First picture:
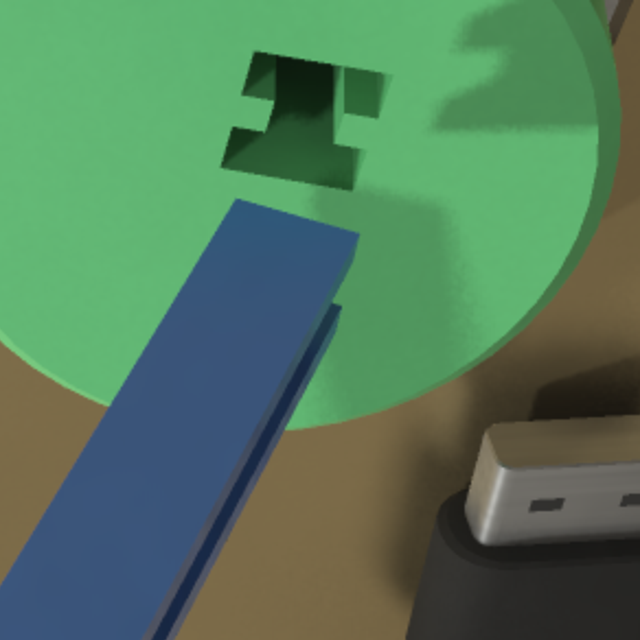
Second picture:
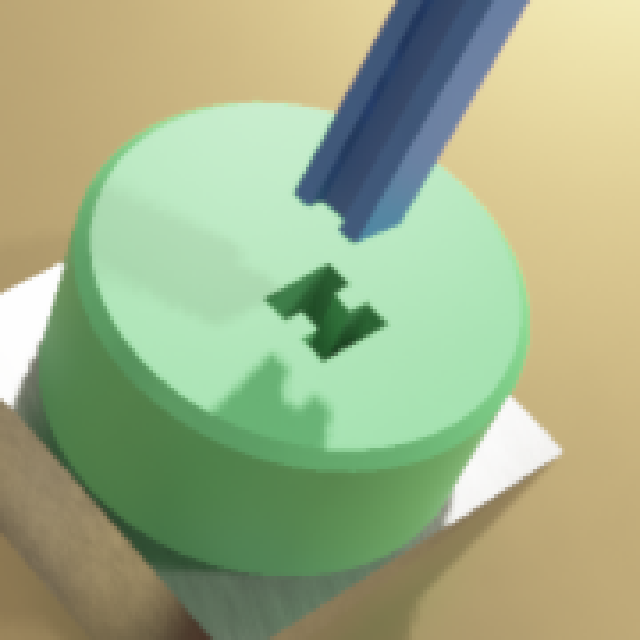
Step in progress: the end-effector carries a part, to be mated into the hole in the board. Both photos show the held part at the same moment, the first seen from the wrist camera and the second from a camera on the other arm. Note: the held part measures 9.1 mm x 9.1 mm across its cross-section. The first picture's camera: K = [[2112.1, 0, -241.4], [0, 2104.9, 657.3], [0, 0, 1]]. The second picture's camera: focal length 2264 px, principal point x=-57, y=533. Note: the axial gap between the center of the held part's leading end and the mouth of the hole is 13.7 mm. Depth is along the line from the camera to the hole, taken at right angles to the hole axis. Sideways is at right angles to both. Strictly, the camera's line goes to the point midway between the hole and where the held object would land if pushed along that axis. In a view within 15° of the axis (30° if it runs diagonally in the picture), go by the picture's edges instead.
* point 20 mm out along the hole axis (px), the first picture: x=302, y=280
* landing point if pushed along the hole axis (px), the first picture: x=291, y=156
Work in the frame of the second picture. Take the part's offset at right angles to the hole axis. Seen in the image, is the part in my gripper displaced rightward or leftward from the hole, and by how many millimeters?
Leftward, 2.6 mm
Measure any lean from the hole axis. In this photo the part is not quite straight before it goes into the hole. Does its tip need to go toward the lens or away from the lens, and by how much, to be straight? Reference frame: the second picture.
Away from the lens, 17°
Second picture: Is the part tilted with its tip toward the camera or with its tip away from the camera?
It's tilted 17° with its tip toward the camera.
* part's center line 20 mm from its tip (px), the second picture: x=430, y=58
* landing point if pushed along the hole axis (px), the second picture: x=309, y=292
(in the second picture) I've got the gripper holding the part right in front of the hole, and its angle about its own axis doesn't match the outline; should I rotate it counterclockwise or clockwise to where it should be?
Rotate it 5° clockwise.
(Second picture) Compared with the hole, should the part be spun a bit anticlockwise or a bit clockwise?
clockwise
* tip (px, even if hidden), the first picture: x=289, y=261
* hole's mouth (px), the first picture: x=304, y=122
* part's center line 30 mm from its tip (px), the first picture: x=138, y=528
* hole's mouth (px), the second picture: x=326, y=311
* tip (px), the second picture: x=344, y=212
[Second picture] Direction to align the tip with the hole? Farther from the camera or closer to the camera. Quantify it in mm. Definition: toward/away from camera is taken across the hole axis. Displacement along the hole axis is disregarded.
closer, 1.7 mm
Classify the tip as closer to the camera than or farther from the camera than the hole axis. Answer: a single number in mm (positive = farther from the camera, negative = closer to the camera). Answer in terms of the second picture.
1.7
